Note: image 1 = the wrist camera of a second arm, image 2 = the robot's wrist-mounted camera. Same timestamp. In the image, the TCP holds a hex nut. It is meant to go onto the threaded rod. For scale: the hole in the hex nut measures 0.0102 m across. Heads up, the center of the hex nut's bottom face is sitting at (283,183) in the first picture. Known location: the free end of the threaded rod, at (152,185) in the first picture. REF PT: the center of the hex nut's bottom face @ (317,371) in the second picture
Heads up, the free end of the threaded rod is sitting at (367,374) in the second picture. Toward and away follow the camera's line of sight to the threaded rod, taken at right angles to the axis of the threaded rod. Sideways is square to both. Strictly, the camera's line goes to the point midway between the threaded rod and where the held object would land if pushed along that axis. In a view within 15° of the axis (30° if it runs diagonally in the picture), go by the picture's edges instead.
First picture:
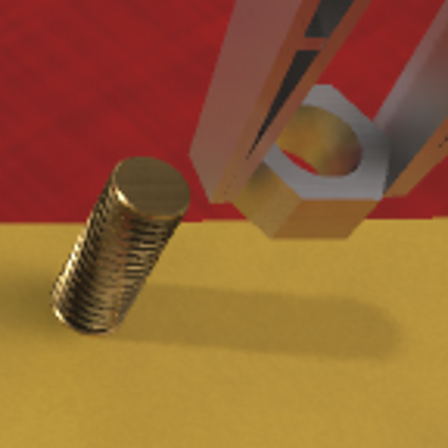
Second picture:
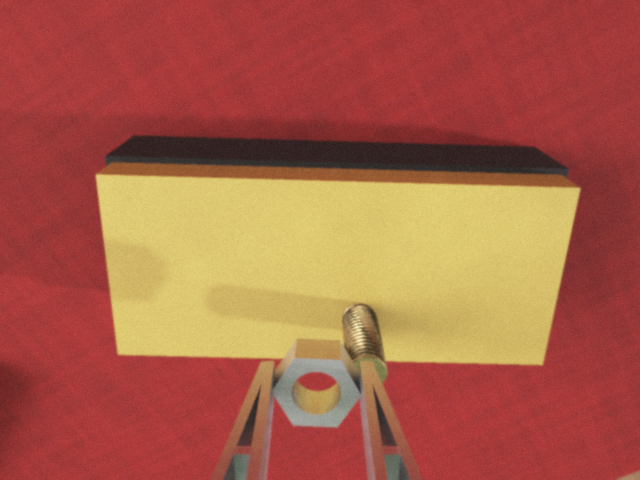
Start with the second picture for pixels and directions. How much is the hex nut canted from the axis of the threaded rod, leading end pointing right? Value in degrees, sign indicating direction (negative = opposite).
1

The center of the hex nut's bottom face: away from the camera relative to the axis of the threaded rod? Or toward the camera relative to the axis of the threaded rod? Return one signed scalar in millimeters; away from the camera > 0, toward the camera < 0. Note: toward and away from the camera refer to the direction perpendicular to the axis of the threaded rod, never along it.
-7

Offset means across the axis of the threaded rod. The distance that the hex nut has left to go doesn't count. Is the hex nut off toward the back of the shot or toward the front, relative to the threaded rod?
Toward the front

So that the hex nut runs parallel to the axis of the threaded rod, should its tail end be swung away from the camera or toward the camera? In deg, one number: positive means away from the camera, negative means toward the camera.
4

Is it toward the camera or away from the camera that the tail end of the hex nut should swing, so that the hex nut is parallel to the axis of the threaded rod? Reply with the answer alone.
away

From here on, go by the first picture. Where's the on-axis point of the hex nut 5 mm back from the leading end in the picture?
(303,158)

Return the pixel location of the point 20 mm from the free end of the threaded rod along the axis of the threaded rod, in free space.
(212,74)

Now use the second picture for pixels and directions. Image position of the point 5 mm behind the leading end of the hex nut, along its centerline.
(316,383)

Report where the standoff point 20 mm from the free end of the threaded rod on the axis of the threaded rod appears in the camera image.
(375,433)

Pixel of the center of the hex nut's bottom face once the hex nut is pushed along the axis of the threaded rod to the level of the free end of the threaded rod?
(317,353)

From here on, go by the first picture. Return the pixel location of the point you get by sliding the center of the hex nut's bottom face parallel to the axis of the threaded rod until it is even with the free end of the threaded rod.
(260,220)
